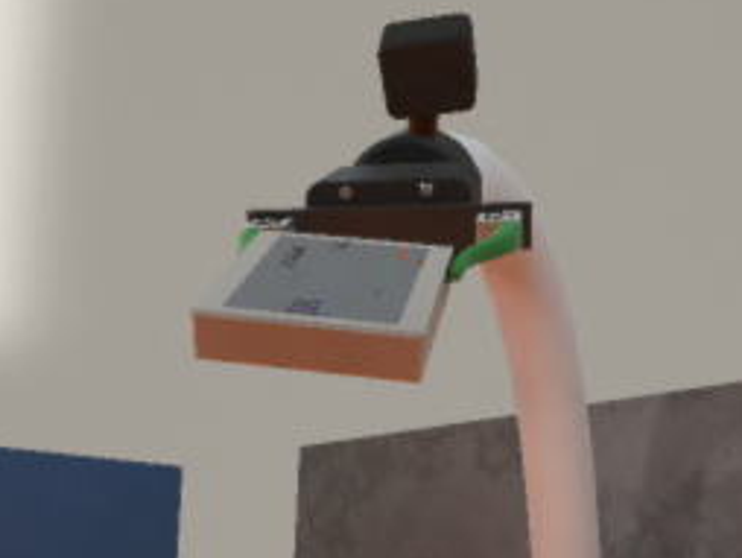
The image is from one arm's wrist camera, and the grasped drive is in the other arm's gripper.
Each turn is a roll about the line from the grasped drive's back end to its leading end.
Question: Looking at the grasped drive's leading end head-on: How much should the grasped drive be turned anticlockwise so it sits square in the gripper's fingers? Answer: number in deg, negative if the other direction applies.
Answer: 7
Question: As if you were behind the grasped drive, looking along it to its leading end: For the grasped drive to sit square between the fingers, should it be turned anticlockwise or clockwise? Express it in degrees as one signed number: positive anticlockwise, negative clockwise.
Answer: -7
